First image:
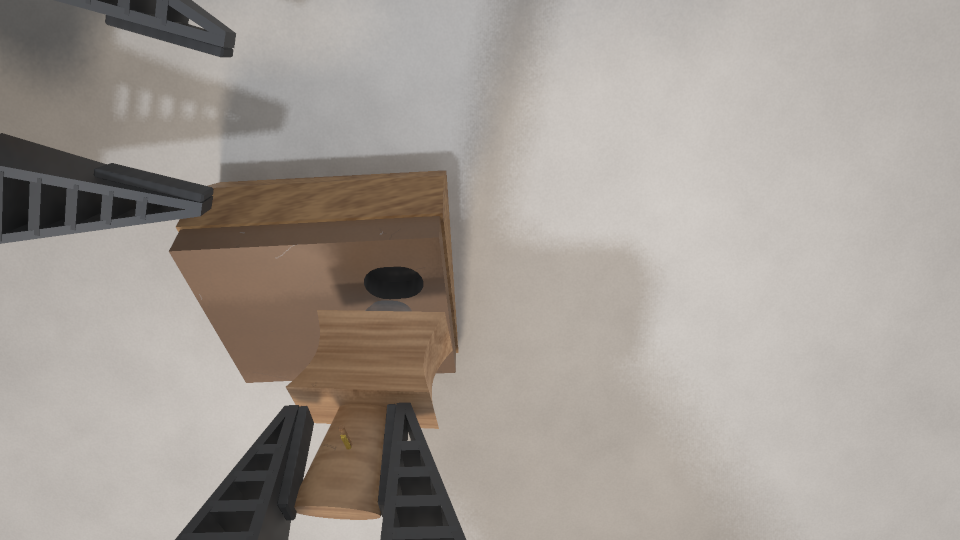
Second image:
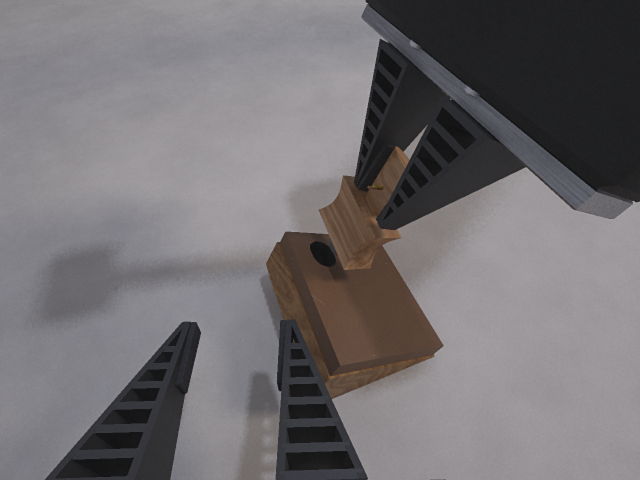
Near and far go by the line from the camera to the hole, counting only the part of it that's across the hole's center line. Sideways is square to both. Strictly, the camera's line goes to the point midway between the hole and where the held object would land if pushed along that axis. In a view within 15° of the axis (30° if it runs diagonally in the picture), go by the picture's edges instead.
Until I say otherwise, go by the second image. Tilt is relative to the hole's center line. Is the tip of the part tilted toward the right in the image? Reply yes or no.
no
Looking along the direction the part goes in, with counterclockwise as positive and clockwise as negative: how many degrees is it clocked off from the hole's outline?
3°
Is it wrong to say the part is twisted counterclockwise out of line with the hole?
No
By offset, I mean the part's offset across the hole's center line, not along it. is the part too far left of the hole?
no
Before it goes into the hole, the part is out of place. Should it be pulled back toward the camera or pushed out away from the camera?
Pulled back
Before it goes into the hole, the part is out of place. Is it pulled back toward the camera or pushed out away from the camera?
Pushed out
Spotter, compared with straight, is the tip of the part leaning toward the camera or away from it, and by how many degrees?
Away from the camera, 6°
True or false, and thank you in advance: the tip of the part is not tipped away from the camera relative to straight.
False
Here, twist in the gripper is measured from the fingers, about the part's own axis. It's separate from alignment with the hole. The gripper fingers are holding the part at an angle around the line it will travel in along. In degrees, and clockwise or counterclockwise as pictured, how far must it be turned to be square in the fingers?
6 degrees, clockwise
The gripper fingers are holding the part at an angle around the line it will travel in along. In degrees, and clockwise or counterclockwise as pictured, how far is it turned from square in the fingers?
6 degrees, counterclockwise
